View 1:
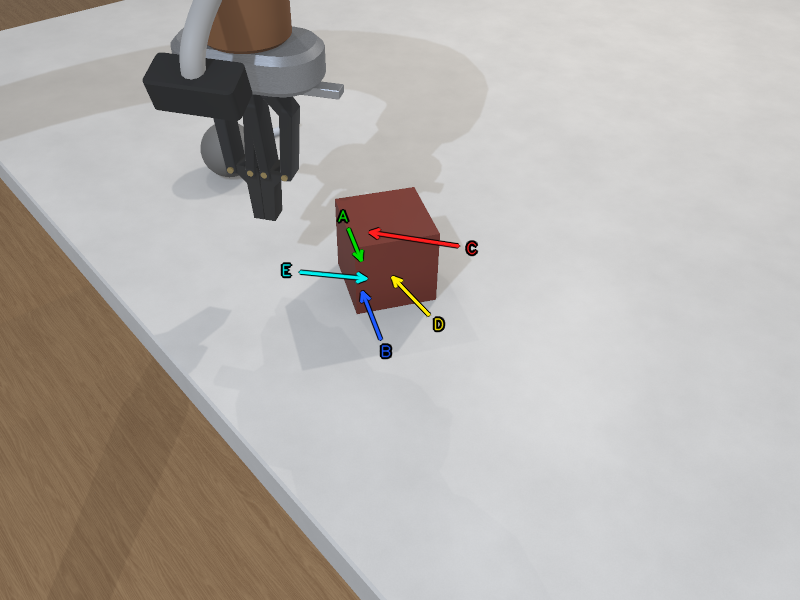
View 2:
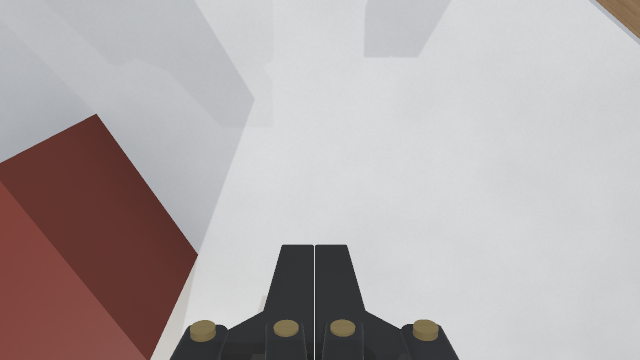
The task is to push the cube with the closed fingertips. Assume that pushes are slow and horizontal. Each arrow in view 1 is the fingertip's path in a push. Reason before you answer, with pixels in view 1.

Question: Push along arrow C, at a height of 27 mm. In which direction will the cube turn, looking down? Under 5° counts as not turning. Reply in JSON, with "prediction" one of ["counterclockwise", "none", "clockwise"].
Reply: Center of mass: [385, 249]
Path: [457, 245] to [370, 232]
Looking along the push, its line passes 24 mm right of the center of mass.
Pushing on the right turns it counterclockwise.
Answer: {"prediction": "counterclockwise"}
